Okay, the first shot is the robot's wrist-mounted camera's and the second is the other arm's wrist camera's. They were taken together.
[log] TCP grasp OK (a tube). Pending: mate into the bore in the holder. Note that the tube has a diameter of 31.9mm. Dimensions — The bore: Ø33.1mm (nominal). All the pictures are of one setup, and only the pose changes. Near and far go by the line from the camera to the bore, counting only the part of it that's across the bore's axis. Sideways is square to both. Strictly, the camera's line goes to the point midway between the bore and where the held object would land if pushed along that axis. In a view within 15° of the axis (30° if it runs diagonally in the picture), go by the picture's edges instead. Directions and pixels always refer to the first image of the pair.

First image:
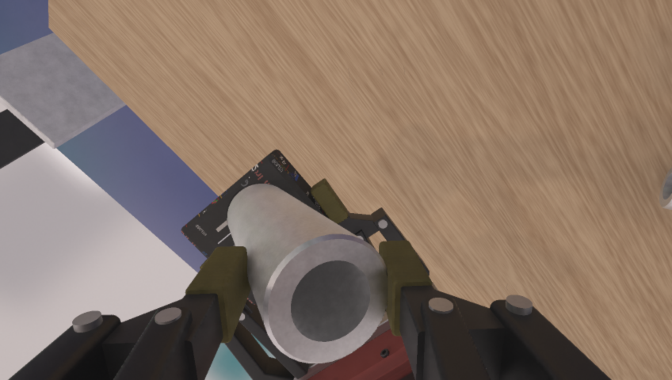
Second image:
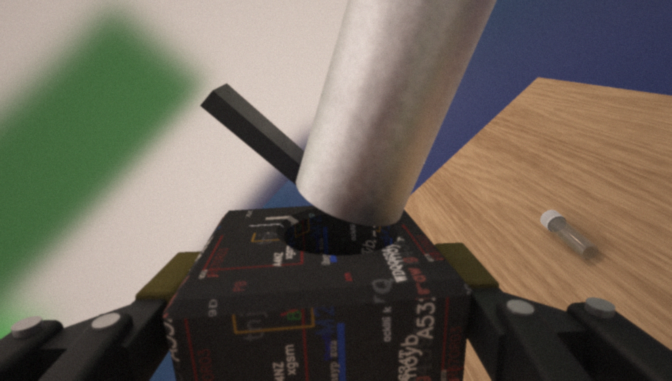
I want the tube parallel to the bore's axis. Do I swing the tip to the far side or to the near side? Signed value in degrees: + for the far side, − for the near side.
-15

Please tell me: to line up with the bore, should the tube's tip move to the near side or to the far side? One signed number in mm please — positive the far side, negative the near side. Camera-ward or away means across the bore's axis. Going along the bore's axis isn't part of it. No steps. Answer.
3.6
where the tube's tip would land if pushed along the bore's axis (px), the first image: (264, 211)
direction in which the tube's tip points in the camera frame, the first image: [-0.37, -0.14, 0.92]

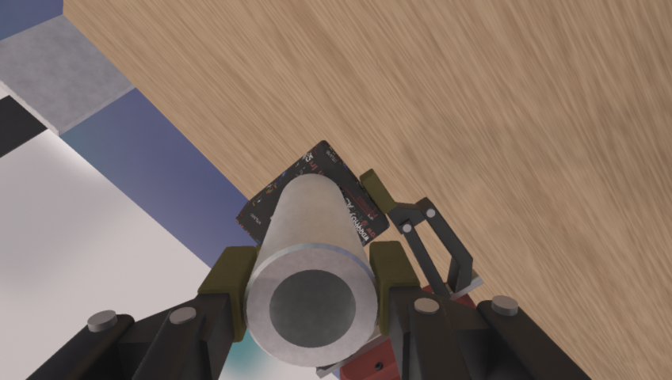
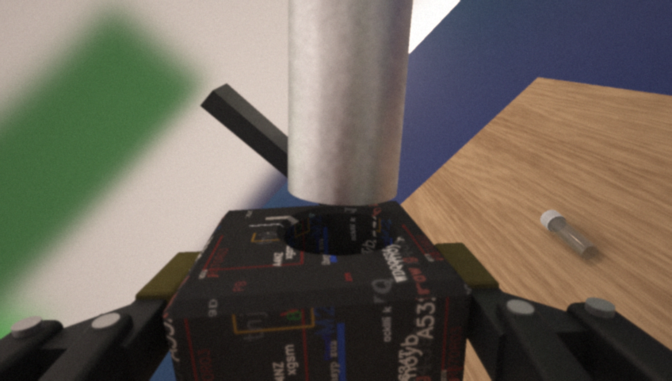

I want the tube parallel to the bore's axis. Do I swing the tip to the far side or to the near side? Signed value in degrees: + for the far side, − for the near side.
-3

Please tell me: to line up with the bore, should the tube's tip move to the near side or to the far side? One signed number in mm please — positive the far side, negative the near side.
3.9
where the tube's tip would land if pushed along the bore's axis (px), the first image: (312, 199)
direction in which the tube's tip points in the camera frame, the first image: [-0.07, -0.21, 0.98]

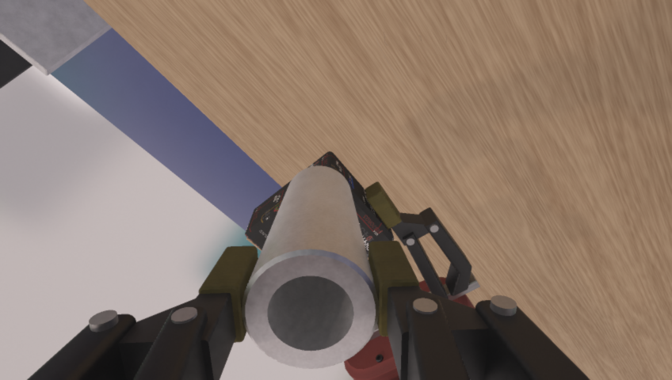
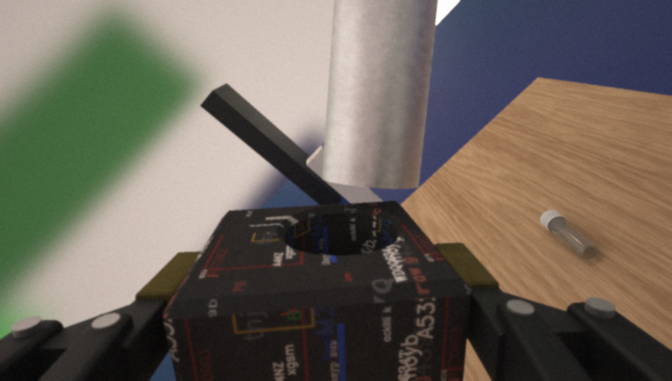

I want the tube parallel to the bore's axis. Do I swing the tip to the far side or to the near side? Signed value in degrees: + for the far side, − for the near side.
-11

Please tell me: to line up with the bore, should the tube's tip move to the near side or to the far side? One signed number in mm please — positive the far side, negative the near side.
20.4
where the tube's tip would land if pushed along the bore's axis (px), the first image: (319, 190)
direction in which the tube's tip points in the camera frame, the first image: [-0.03, -0.26, 0.96]

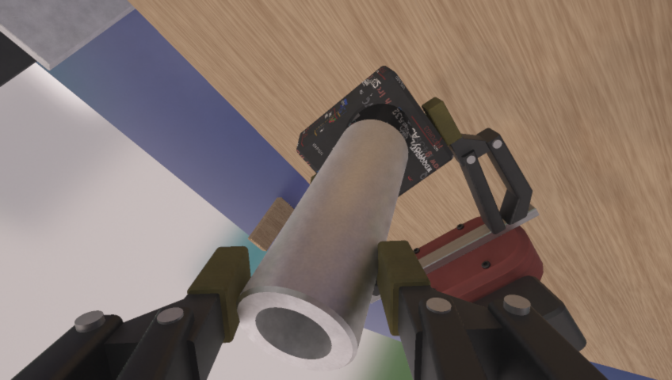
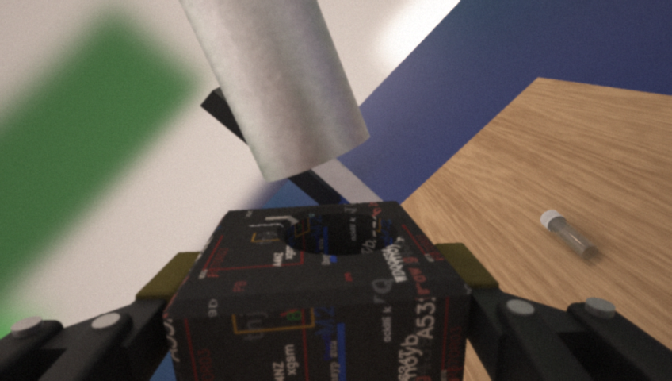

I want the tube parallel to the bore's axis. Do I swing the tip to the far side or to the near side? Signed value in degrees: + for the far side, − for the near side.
1
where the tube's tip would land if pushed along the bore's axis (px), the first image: (367, 139)
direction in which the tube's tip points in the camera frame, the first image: [0.29, -0.55, 0.78]

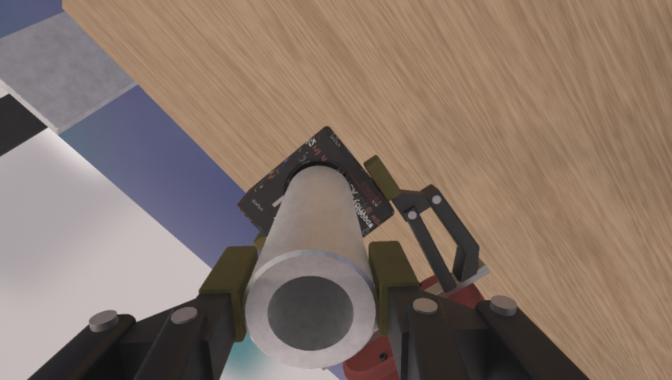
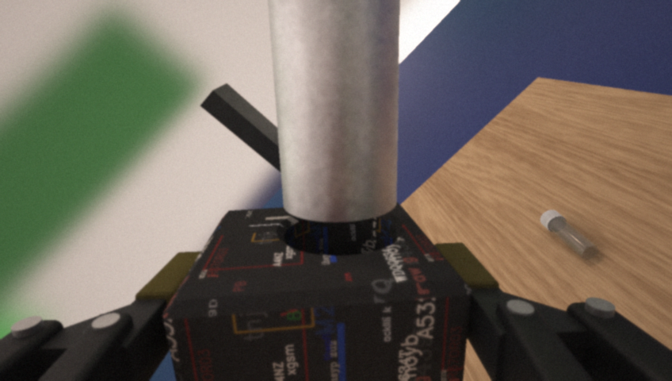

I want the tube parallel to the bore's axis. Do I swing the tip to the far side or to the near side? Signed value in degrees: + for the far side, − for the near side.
0

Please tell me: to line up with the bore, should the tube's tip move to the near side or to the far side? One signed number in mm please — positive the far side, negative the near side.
0.0
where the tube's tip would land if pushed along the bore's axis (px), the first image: (319, 193)
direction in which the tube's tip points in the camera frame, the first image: [-0.03, -0.26, 0.96]

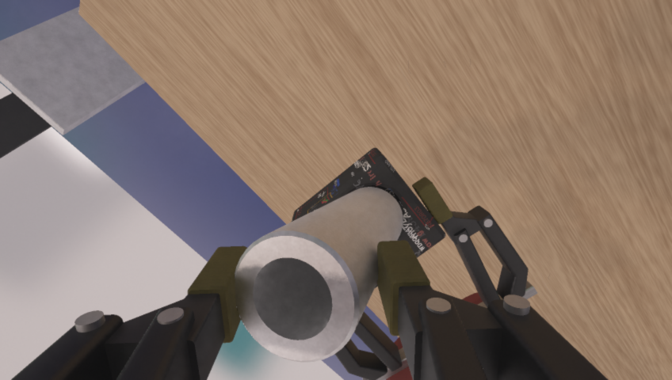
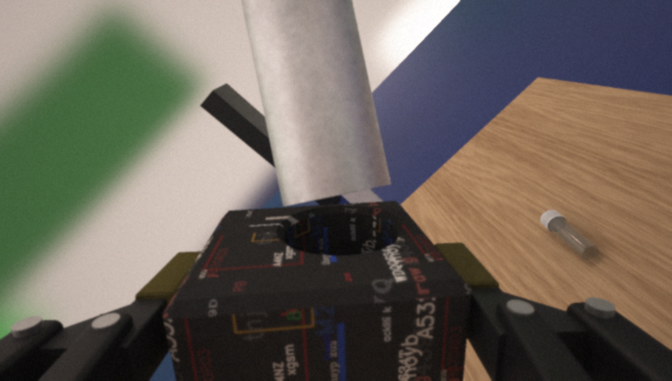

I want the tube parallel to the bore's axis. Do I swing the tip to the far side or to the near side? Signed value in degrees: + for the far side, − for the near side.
-14

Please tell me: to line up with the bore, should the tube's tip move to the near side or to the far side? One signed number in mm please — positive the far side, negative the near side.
2.8
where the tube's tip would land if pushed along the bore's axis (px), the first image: (368, 213)
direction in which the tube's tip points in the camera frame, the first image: [0.29, -0.12, 0.95]
